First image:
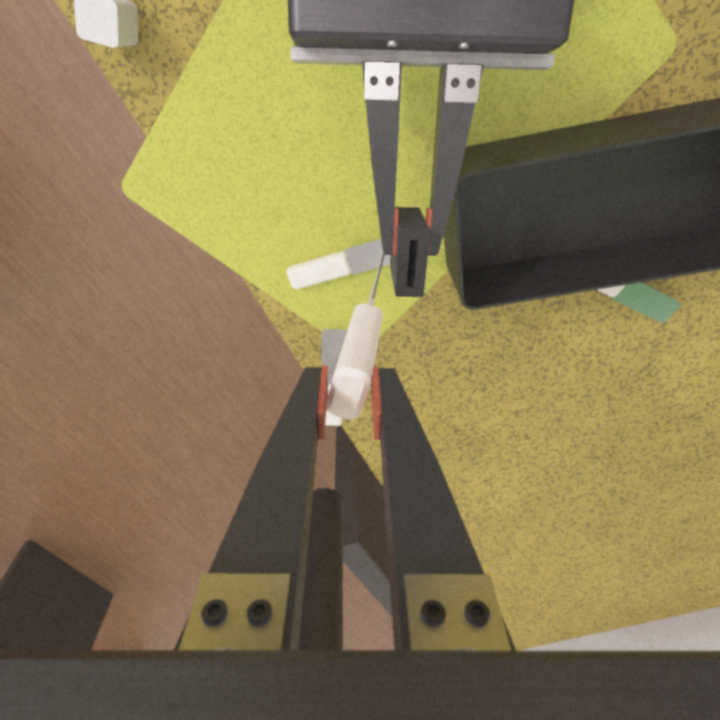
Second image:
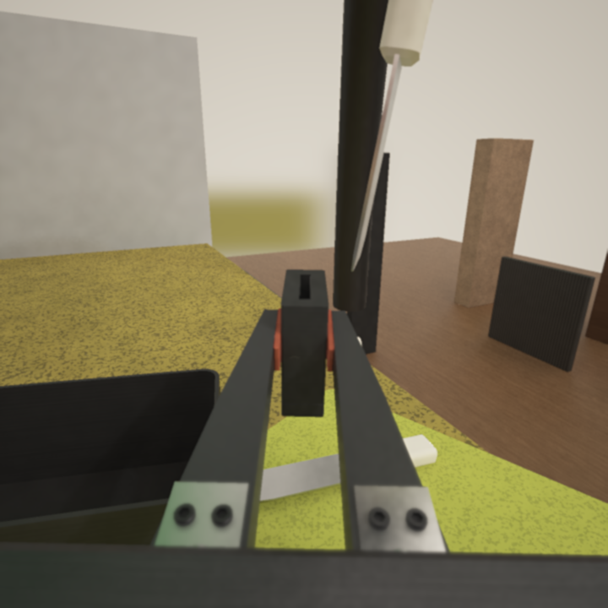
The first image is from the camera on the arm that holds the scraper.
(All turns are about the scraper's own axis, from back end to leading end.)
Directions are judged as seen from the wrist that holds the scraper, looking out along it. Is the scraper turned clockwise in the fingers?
Yes
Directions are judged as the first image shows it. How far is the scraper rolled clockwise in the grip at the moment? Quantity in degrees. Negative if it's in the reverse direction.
14
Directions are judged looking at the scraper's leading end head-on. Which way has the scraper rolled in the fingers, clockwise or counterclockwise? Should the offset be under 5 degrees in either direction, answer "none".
Counterclockwise
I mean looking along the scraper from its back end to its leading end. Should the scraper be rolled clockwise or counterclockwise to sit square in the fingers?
Counterclockwise
